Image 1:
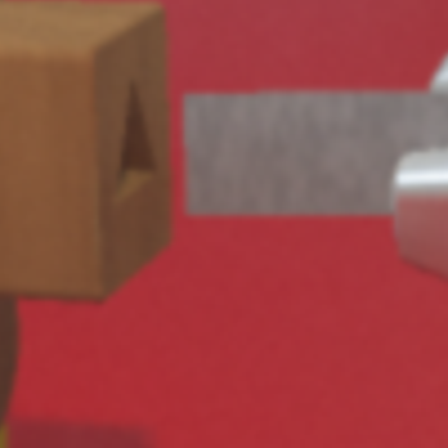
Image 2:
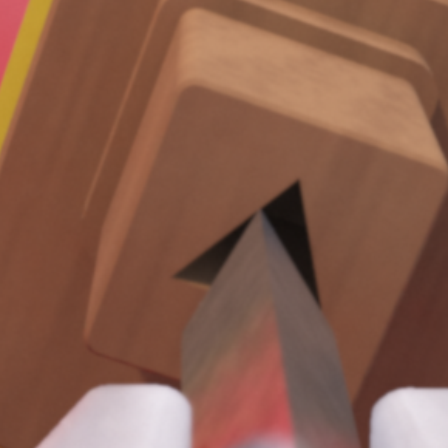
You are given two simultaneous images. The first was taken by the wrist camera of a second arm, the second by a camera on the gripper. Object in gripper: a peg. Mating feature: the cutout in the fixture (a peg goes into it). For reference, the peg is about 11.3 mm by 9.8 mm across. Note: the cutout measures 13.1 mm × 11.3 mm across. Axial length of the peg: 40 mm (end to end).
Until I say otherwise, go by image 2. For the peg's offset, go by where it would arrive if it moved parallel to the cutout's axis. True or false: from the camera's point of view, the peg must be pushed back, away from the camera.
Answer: True
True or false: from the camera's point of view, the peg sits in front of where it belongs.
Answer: True
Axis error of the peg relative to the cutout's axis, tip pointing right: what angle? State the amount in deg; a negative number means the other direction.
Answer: -1
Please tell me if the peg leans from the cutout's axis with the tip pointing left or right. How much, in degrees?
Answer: left, 1°
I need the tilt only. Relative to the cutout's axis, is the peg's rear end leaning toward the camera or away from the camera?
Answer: toward
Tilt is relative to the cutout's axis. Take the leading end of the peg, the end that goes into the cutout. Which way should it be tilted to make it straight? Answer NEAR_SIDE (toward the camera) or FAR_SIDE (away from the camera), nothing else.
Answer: NEAR_SIDE
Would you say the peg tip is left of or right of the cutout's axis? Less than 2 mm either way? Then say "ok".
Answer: ok
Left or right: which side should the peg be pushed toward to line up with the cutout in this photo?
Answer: right
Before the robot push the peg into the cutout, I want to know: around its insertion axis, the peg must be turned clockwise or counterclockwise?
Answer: Clockwise
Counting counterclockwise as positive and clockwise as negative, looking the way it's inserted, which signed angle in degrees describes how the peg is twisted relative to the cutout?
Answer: 20°
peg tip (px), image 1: [195, 152]
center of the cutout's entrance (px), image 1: [135, 150]
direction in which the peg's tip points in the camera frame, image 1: [-0.95, 0.00, 0.32]
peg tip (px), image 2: [258, 291]
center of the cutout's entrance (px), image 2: [264, 262]
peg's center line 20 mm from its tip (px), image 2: [274, 426]
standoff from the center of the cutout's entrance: 0.63 cm
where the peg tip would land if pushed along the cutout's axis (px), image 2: [255, 255]
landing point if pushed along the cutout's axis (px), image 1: [132, 149]
